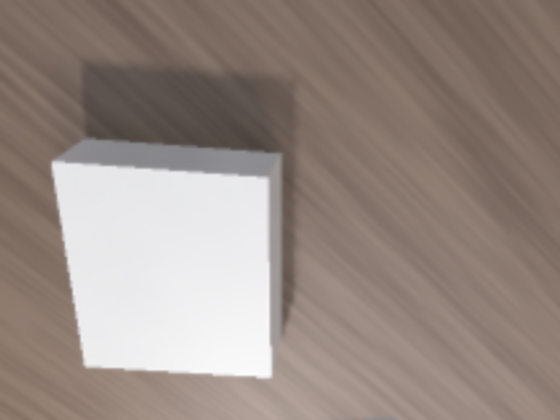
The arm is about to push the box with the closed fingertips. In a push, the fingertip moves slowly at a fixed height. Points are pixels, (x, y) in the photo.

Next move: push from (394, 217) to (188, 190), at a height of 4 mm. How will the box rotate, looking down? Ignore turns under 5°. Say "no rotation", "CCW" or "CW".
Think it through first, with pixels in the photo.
In the photo, it goes mostly left.
The center of mass is at (181, 261). Projected to the push's height, it's at (188, 250).
The push's line passes above the center of mass.
Pushing left, above the center of mass, turns it counterclockwise.
Answer: CCW
